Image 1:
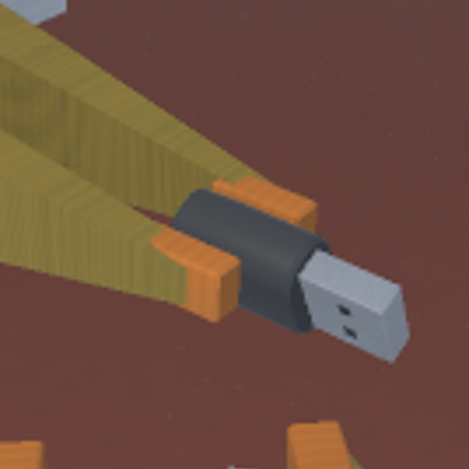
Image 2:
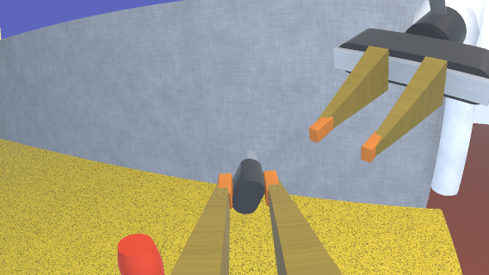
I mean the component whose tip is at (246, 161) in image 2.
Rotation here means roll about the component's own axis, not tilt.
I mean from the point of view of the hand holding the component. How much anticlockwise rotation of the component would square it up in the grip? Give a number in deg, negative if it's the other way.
+26
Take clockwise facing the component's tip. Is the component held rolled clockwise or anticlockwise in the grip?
anticlockwise
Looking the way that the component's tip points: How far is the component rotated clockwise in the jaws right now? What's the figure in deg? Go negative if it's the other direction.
+26
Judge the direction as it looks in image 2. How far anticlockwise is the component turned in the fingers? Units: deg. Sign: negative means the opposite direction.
-26
